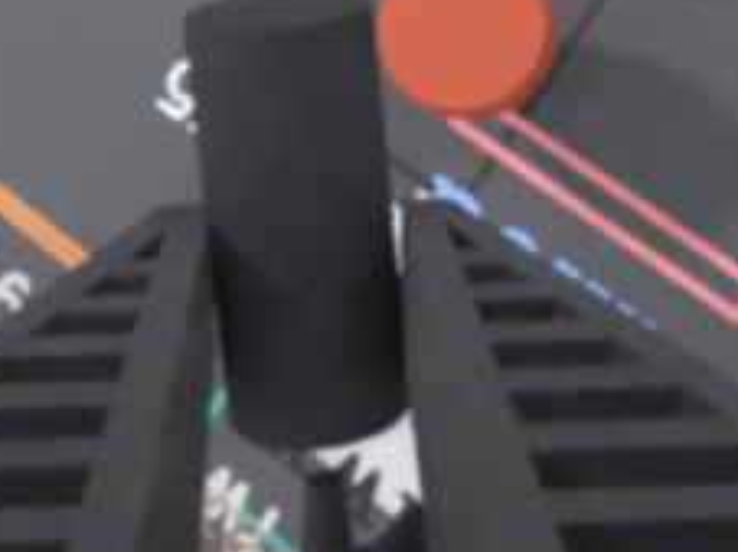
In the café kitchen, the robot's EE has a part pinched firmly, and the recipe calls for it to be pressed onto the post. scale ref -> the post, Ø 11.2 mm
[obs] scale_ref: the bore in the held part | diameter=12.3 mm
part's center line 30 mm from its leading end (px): (284,79)
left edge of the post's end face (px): (305,480)
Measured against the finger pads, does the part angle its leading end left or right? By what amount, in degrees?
right, 4.5°
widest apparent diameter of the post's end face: 37 px
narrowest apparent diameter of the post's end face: 18 px
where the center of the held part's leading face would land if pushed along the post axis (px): (324,489)
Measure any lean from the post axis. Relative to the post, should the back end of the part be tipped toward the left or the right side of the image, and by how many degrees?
Toward the right side, 2.4 degrees
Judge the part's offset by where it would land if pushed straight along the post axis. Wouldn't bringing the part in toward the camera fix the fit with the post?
No
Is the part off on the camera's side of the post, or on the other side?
the camera's side
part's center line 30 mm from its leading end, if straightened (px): (299,78)
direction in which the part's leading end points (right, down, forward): [0.10, 0.98, 0.15]
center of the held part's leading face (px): (320,410)
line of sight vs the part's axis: 65.5°
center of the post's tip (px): (323,478)
